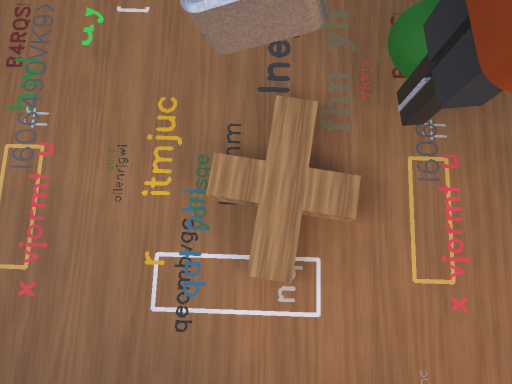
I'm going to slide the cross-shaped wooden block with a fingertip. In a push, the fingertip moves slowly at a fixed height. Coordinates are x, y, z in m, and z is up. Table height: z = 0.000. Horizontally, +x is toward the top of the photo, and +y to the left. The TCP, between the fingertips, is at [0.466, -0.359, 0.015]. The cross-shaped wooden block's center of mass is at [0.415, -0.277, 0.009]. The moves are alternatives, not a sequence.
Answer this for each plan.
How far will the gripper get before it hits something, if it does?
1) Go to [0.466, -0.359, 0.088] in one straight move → All the way
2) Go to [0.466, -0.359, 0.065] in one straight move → All the way
